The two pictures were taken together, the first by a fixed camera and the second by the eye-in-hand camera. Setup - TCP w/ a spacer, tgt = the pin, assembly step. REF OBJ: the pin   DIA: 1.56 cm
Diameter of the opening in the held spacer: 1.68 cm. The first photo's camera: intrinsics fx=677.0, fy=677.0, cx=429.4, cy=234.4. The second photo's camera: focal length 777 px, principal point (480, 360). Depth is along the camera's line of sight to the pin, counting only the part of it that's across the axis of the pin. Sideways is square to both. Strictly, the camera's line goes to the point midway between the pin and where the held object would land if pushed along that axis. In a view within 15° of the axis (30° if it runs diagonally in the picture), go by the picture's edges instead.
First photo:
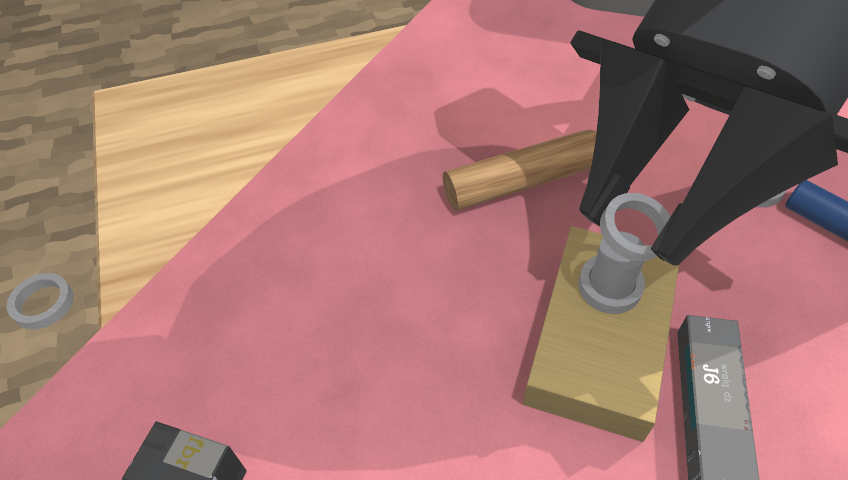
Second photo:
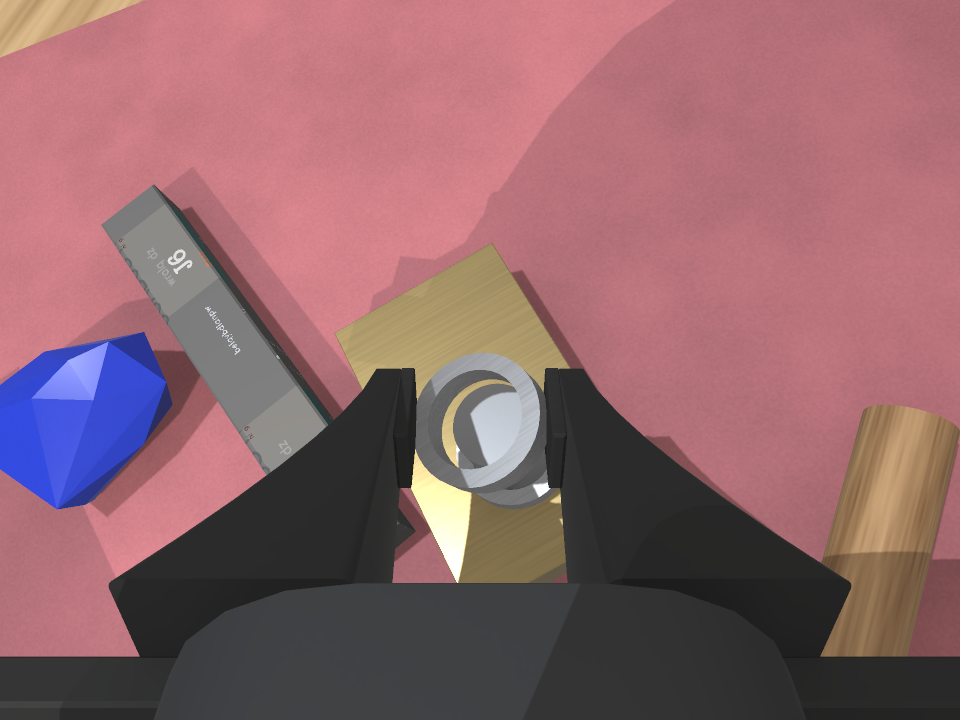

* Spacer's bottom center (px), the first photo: (633, 230)
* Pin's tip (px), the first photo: (623, 249)
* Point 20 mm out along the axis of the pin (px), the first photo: (636, 212)
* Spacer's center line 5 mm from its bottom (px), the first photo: (639, 223)
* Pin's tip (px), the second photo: (495, 424)
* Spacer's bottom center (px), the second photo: (486, 426)
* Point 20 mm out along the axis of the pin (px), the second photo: (472, 391)
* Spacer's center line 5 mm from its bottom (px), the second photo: (474, 419)
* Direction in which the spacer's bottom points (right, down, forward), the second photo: [0.39, 0.33, 0.86]
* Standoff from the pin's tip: 8.3 mm
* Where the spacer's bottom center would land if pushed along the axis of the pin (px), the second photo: (495, 438)
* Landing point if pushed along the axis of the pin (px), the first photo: (627, 245)
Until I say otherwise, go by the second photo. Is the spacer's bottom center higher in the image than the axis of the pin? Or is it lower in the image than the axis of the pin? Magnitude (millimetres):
2.6 mm lower
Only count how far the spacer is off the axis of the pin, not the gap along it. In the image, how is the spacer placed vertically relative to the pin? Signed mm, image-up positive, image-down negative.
-2.6 mm
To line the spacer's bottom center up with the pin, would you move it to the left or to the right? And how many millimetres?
0.0 mm
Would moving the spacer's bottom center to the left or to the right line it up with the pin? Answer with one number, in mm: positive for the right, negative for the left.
0.0
